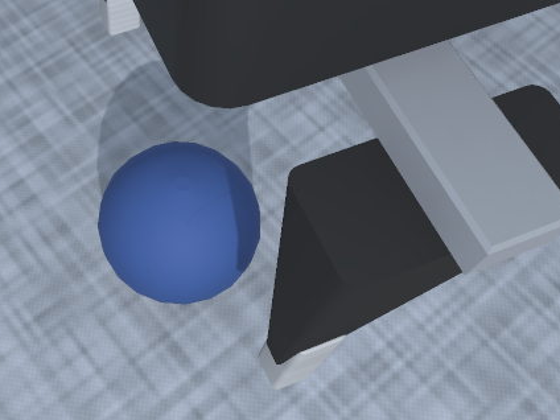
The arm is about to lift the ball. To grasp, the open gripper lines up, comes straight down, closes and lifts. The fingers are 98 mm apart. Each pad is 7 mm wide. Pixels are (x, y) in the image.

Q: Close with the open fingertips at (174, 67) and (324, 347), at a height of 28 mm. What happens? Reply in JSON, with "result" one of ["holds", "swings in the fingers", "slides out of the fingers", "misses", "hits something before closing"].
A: {"result": "slides out of the fingers"}
